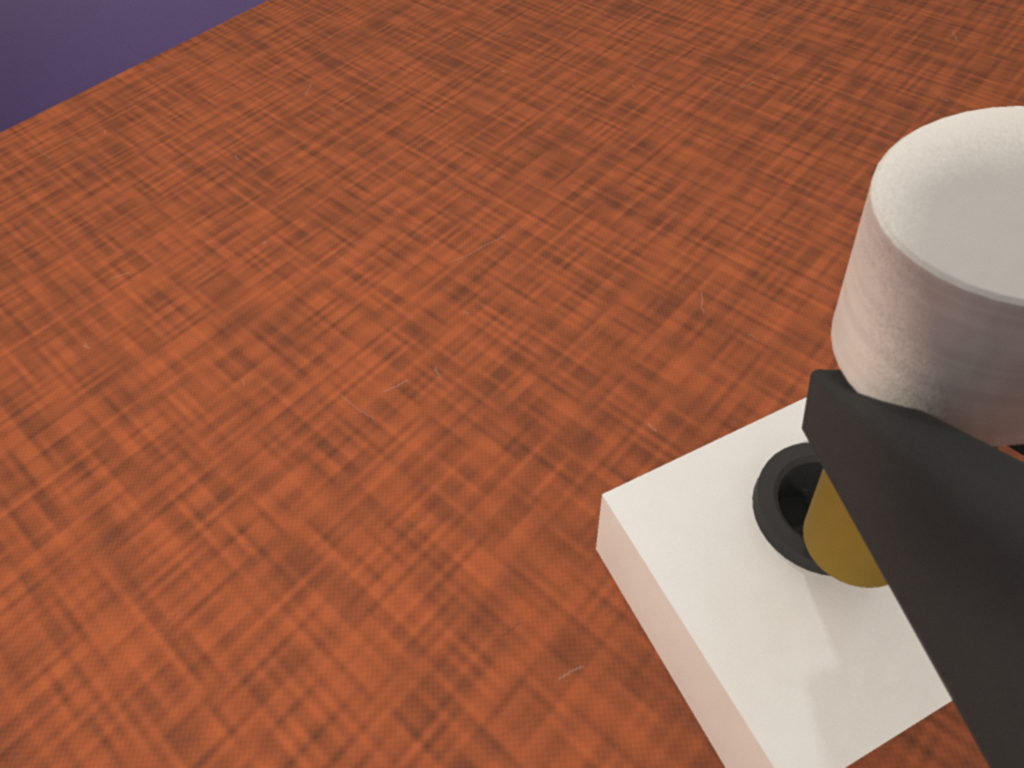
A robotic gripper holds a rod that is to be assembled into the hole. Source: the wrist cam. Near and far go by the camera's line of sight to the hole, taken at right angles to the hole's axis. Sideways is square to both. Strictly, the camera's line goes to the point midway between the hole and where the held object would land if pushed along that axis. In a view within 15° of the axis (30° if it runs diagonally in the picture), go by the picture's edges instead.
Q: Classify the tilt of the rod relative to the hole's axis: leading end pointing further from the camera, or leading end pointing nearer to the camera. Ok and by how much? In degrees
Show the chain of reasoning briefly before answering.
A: If it were straight, the rod would be seen about 32° from end-on
It's seen about 27° from end-on
Its back end leans 32 - 27 = 5° nearer to the camera, so its leading end points further from the camera
Answer: Further, 5°

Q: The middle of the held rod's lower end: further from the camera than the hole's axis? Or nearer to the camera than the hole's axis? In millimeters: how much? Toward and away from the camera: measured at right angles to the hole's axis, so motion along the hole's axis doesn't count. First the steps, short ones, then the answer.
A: Leading end at (856, 541), hole at (828, 501)
Gap along the axis ≈ 5.6 mm
Pushed straight in, it lands at (847, 551)
Its miss has a component of 30.2 px nearer to the camera
Scale that way ≈ 3.56 px/mm
Offset = 30.2 / 3.56 = 8.5 mm
Answer: Nearer, 8.5 mm

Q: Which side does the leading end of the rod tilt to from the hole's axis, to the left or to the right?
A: Right
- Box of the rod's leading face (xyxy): [811, 503, 902, 581]
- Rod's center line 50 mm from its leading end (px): (917, 424)
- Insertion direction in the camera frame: [0.05, 0.59, 0.81]
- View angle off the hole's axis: 33°
